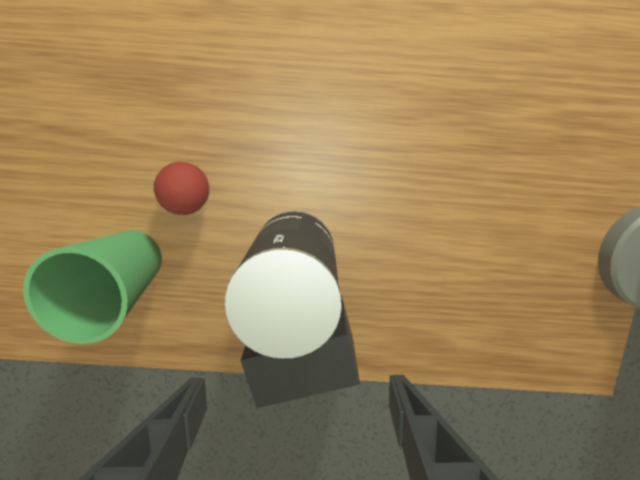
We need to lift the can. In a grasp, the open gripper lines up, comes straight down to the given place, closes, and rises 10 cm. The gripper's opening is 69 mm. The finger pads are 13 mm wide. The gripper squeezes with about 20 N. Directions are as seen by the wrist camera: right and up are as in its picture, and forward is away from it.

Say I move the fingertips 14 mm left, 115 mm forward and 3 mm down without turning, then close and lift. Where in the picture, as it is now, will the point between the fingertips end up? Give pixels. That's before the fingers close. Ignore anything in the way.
(285, 334)

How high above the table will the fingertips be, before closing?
97 mm

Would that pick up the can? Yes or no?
No

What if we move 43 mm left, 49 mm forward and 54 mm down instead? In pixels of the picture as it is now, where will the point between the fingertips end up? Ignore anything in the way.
(215, 467)

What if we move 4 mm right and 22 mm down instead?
(308, 449)

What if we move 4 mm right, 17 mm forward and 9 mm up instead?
(308, 355)
